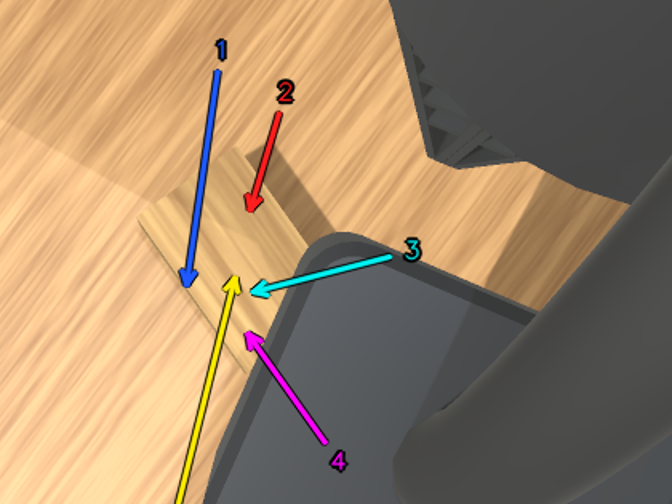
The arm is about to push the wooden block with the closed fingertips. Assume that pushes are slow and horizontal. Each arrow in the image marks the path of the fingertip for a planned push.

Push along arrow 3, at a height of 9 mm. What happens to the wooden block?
It slides, and turns clockwise by about 40° (seen from above).
